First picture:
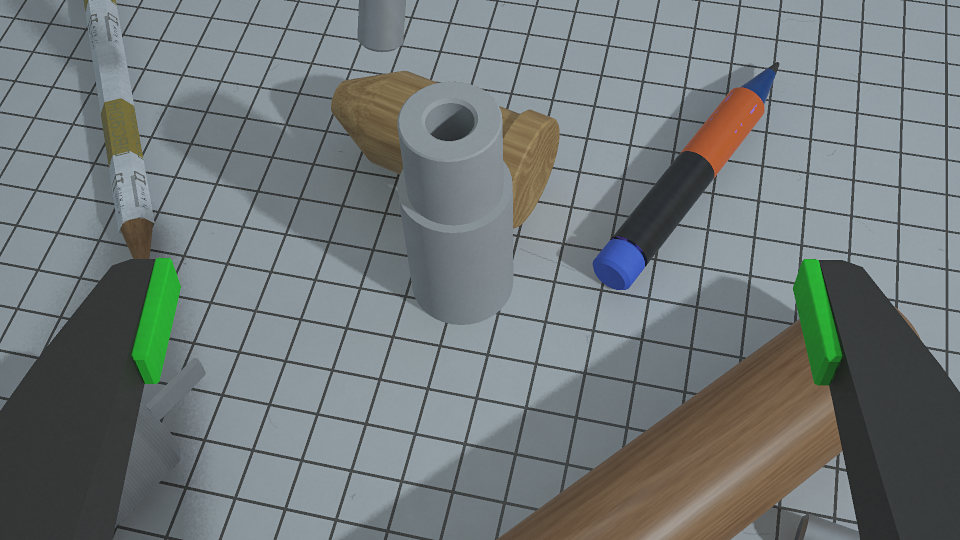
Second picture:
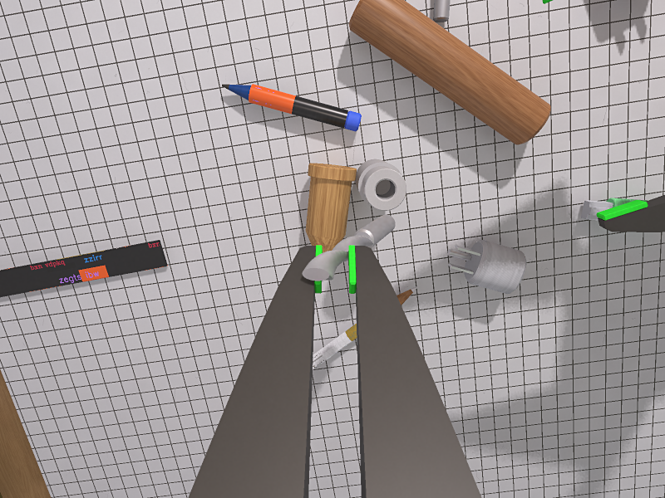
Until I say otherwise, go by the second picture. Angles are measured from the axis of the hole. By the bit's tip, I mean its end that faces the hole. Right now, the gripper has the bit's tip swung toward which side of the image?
Right

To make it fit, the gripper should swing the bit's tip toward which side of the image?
Left

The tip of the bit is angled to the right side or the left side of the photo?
It is angled to the right side.

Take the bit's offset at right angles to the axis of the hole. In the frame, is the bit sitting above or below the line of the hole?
Below

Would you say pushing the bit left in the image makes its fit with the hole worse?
Yes

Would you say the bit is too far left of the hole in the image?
Yes
